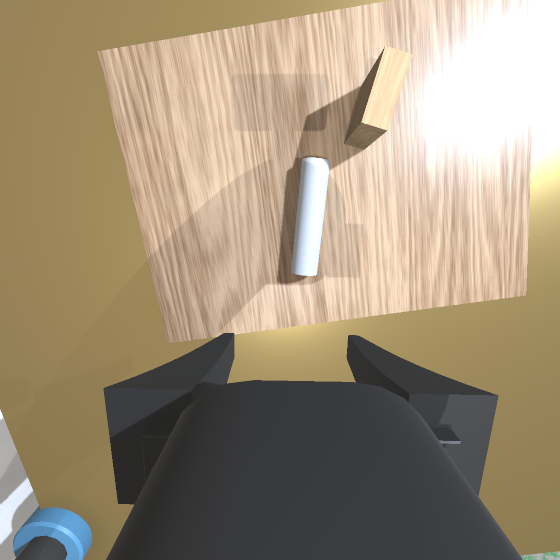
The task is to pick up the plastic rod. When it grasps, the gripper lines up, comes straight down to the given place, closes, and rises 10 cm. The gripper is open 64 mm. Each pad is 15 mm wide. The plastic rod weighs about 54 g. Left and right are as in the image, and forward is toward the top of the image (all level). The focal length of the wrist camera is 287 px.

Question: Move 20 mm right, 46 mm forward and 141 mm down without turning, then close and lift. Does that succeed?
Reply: Yes

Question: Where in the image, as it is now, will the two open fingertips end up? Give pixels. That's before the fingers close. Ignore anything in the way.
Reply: (275, 242) and (338, 243)

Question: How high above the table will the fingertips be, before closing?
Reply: 11 mm
